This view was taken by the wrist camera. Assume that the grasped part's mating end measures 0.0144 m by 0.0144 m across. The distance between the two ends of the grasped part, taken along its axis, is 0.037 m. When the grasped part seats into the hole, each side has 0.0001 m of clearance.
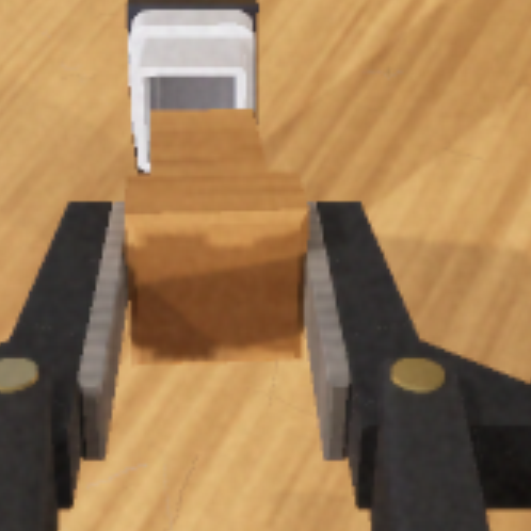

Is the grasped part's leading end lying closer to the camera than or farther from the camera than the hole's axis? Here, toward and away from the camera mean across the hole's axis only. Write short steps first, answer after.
Tip at (201, 156), hole at (190, 119)
Gap along the axis ≈ 20.0 mm
Pushed straight in, it lands at (202, 108)
Its miss has a component of 11.7 px closer to the camera
Scale that way ≈ 5.91 px/mm
Offset = 11.7 / 5.91 = 2.0 mm
Answer: closer
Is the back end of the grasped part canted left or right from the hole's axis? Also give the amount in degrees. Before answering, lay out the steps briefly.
Tip at (201, 156)
30 mm back along its center line: (214, 264)
If it were straight, that would be at (198, 254)
The difference has a component of 15.8 px right
At about 8.46 px/mm, that's 15.8 / 8.46 = 1.9 mm
Its back end leans asin(1.9 / 30) = 4° that way, so its tip points left
Answer: right, 4°
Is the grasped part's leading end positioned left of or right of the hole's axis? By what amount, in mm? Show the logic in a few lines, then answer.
Tip at (201, 156), hole at (190, 119)
Gap along the axis ≈ 20.0 mm
Pushed straight in, it lands at (202, 108)
Its miss has a component of 12.0 px right
Scale that way ≈ 6.27 px/mm
Offset = 12.0 / 6.27 = 1.9 mm
Answer: right, 1.9 mm
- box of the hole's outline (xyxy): [142, 75, 236, 162]
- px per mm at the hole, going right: 6.3
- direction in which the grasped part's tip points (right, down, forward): [-0.06, -0.49, 0.87]
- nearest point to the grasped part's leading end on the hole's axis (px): (187, 168)
